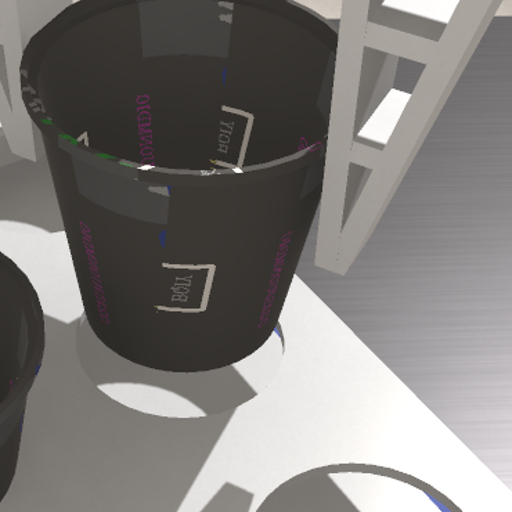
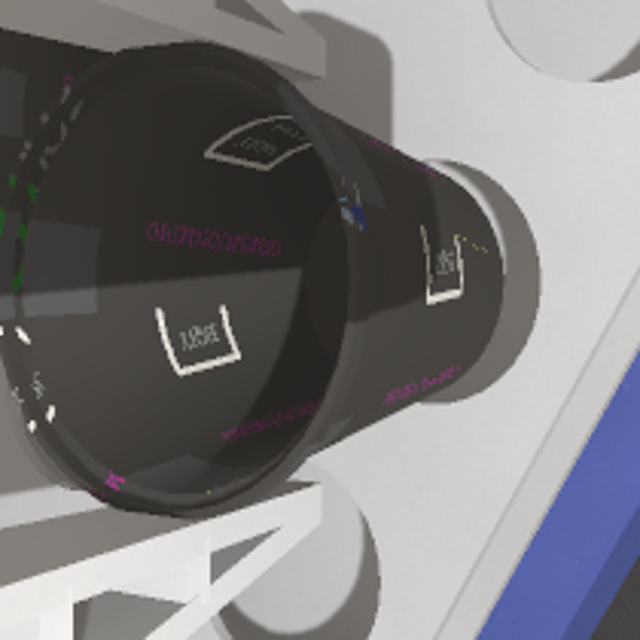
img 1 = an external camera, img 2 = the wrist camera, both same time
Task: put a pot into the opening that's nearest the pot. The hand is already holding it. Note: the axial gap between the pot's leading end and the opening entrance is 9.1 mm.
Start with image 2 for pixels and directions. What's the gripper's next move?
It's lined up and straight, so push it straight in.
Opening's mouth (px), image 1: (179, 338)
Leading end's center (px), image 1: (182, 300)
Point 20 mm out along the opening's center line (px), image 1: (183, 254)
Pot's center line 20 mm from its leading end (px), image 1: (186, 211)
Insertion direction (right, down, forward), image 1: [-0.02, 0.71, 0.70]
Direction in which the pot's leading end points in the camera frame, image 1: [-0.02, 0.71, 0.70]
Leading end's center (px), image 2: (399, 281)
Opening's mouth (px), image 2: (429, 281)
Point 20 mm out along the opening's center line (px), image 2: (354, 281)
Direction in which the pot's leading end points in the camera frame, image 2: [0.44, 0.01, 0.90]
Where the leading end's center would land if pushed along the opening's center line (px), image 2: (431, 281)
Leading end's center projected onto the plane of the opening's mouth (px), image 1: (180, 337)
